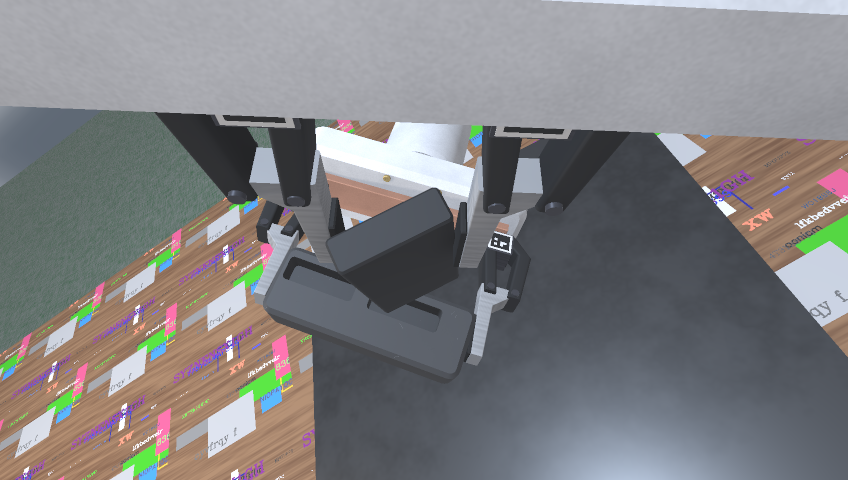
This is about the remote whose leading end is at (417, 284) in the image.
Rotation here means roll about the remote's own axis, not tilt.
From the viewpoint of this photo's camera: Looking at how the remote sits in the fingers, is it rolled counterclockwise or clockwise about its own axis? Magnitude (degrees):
Counterclockwise, 28 degrees

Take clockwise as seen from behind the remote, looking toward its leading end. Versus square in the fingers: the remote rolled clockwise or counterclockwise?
Counterclockwise
